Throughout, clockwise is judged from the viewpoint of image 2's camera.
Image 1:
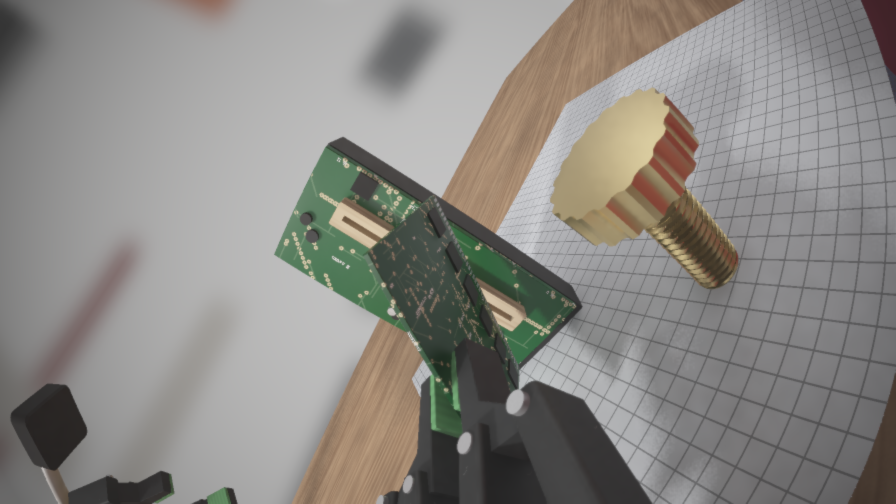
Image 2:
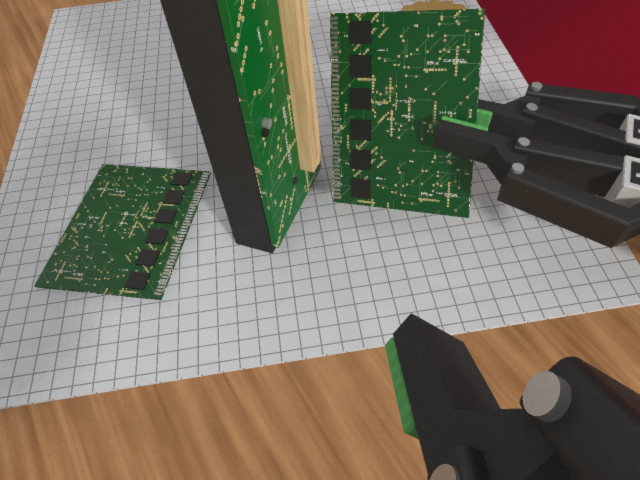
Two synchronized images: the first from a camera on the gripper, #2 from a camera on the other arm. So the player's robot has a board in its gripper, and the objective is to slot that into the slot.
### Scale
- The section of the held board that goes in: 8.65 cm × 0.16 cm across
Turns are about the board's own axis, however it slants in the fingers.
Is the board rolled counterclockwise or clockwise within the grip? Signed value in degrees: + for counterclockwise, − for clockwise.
-29

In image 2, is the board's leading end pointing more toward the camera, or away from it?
away
